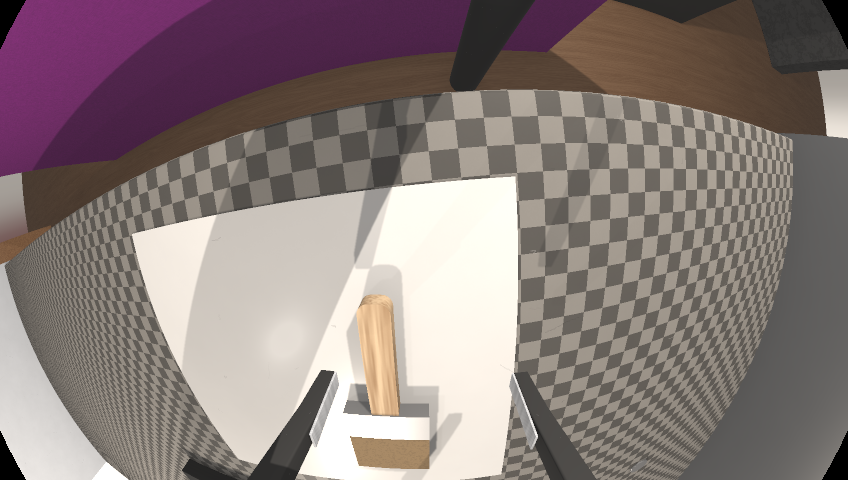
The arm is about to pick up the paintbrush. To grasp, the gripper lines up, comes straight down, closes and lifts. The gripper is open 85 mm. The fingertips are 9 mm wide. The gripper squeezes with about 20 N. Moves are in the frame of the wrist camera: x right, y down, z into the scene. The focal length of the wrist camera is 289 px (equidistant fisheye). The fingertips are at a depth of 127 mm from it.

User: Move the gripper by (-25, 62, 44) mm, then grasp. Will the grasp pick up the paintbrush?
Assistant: Yes.
